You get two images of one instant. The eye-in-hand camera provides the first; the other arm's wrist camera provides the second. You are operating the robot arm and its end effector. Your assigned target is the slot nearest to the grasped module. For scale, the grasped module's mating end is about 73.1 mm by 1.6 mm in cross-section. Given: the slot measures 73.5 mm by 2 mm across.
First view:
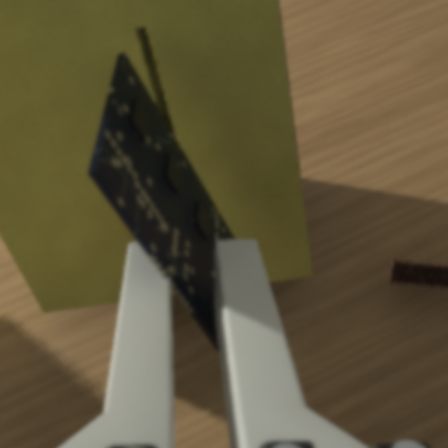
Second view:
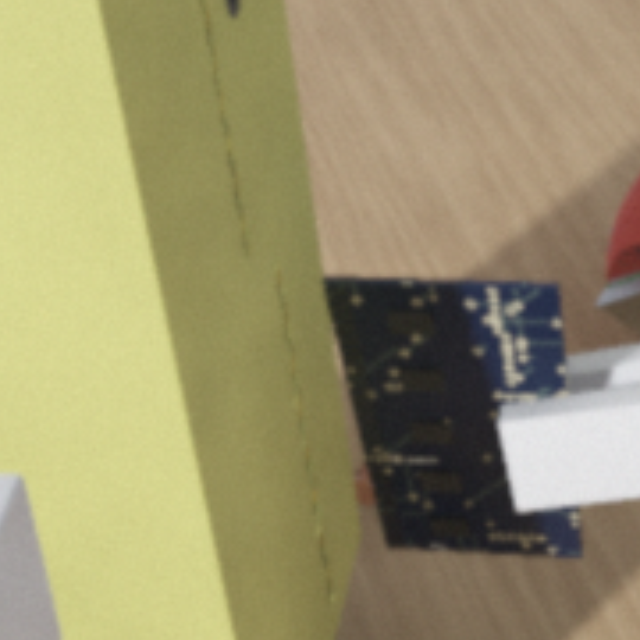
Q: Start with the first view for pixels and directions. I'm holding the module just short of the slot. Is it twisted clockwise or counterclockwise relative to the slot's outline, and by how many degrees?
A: Counterclockwise, 14 degrees.
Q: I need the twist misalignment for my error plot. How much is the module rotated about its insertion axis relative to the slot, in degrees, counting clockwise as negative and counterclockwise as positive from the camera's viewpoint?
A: 14°
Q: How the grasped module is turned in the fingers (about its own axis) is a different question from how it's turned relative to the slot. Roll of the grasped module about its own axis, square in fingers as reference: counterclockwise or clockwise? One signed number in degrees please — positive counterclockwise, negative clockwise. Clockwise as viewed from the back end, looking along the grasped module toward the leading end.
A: 25
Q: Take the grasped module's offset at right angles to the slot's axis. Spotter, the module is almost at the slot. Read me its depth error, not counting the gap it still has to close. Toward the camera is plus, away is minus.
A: +1.9 mm
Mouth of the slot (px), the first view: (179, 168)
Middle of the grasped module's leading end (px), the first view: (199, 183)
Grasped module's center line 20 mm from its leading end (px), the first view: (196, 245)
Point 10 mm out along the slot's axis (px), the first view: (179, 194)
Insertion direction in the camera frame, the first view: [0.03, -0.67, 0.74]
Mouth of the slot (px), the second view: (306, 444)
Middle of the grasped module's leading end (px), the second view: (357, 424)
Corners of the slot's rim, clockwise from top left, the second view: (279, 267), (331, 591), (329, 598), (276, 273)
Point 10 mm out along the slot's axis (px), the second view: (362, 445)
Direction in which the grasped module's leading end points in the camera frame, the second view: [-0.99, -0.04, 0.13]
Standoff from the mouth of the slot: 8.3 mm
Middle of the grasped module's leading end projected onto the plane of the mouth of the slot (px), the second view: (311, 423)
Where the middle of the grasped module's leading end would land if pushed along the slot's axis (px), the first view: (199, 161)
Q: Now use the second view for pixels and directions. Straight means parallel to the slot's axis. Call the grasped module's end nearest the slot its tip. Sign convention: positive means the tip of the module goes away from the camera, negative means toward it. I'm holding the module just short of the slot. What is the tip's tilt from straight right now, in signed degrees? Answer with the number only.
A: 2
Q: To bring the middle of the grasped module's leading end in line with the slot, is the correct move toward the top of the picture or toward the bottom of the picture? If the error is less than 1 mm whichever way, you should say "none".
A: Down
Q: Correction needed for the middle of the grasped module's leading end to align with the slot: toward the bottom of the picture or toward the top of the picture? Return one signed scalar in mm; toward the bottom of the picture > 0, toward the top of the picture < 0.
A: 3.7
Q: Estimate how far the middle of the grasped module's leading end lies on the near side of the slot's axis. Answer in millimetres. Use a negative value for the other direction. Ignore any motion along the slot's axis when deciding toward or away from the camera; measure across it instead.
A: -3.4
